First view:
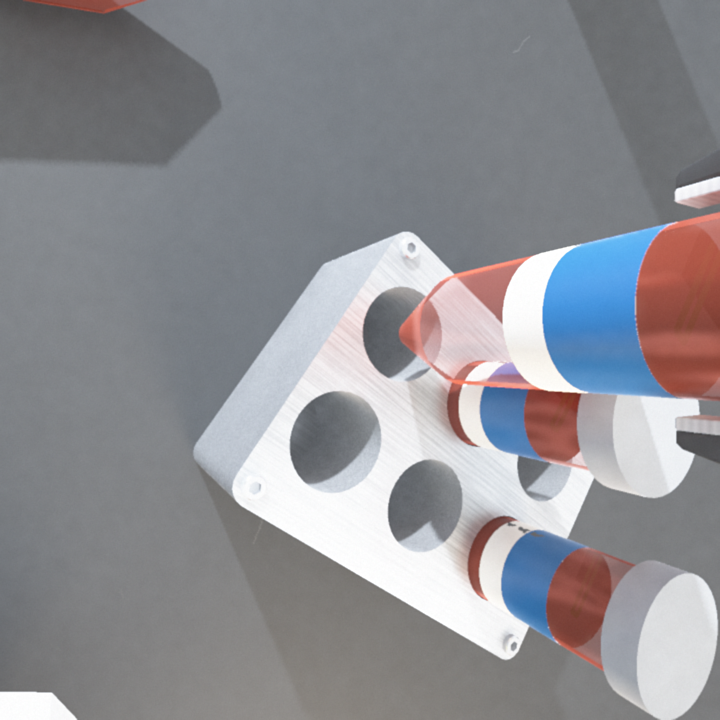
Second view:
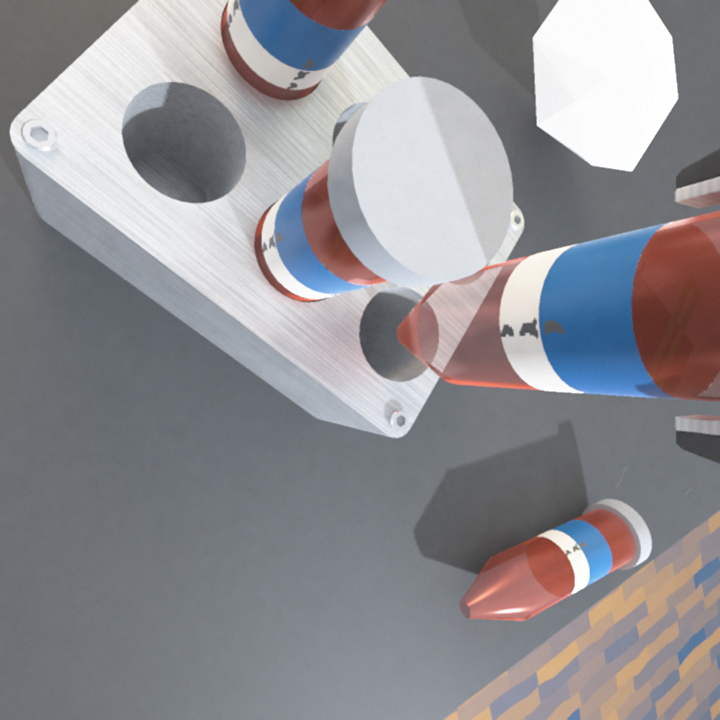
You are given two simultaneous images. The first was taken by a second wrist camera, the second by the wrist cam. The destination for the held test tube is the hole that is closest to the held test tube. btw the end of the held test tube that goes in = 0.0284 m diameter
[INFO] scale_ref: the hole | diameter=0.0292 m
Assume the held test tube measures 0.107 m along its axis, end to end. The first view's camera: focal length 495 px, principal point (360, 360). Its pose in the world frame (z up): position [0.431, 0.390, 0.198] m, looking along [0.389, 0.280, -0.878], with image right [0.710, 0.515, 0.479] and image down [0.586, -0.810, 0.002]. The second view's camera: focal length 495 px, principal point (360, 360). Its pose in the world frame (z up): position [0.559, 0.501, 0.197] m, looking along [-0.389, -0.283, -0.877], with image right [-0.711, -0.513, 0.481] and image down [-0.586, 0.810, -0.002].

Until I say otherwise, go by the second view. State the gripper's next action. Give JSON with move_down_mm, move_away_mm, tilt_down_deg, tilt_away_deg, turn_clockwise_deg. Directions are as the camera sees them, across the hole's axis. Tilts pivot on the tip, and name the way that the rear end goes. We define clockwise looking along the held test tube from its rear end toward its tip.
{"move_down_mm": 0.0, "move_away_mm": -0.1, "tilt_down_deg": 0, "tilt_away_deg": 0, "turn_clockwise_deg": 0}
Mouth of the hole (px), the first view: (404, 334)
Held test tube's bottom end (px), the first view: (408, 333)
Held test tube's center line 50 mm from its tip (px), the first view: (541, 322)
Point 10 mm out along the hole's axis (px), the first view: (423, 332)
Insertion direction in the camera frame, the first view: [-0.48, 0.00, 0.88]
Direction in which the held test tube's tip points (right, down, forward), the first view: [-0.48, 0.00, 0.88]
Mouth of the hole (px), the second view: (401, 334)
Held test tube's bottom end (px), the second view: (406, 333)
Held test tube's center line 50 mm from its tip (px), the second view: (538, 322)
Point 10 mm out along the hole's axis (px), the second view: (420, 332)
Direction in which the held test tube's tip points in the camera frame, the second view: [-0.48, 0.00, 0.88]
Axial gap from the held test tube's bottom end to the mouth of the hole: 2.8 mm
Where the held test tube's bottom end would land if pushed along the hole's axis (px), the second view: (401, 334)
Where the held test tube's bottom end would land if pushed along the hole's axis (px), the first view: (403, 334)

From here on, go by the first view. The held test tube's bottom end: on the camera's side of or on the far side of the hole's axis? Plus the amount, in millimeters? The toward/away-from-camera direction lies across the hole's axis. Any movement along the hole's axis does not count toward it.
Camera's side, 0.1 mm
